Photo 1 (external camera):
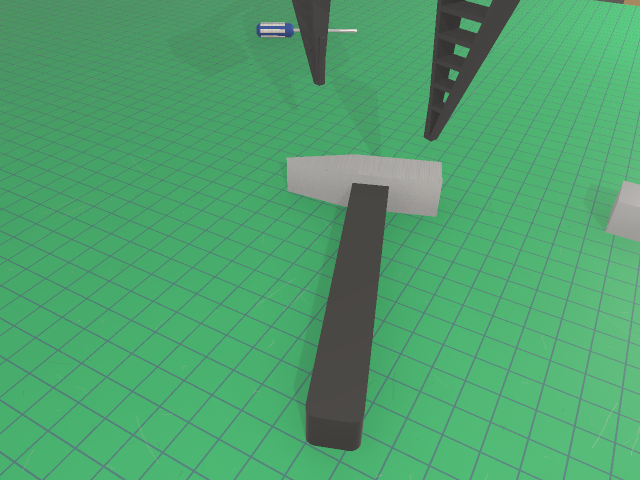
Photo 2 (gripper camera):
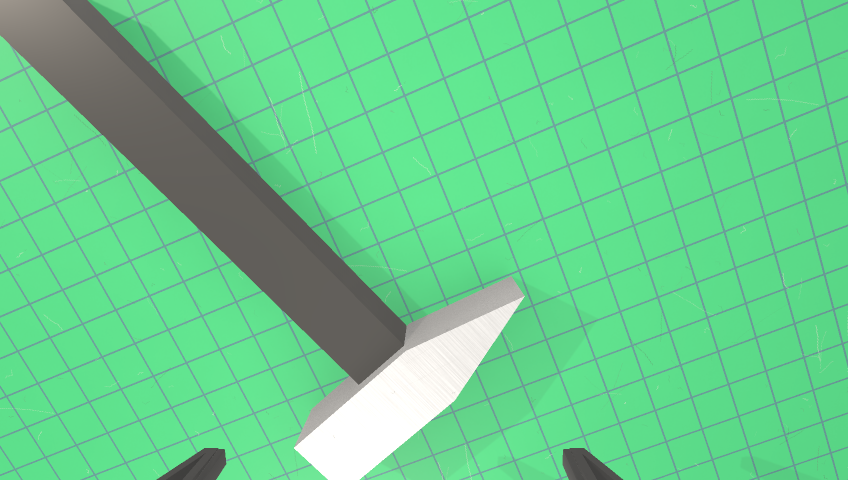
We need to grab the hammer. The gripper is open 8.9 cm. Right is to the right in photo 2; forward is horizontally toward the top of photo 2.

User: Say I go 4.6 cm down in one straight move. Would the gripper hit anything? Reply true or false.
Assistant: false
